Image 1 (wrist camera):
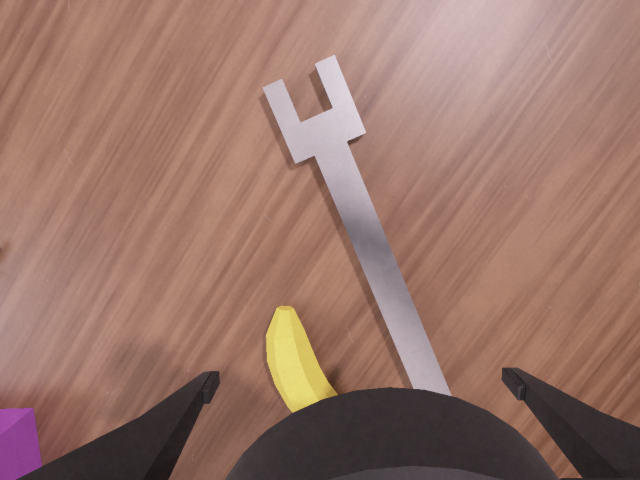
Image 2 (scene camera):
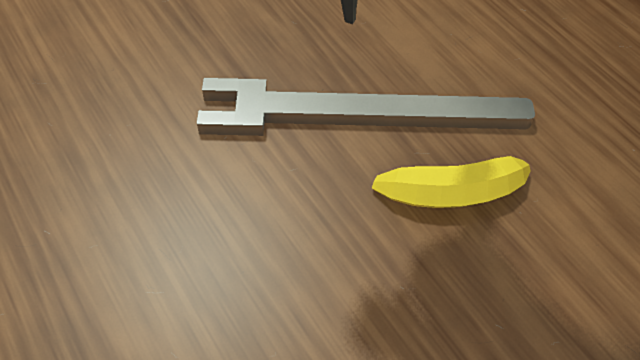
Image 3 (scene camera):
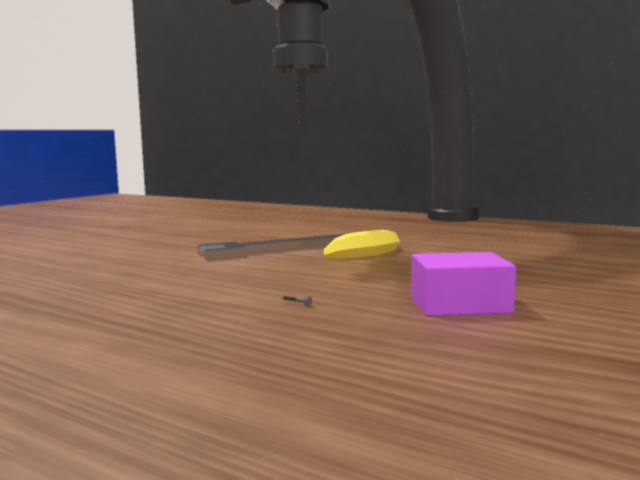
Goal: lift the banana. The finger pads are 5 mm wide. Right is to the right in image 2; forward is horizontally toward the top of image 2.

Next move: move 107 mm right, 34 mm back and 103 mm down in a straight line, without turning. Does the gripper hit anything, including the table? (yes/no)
no
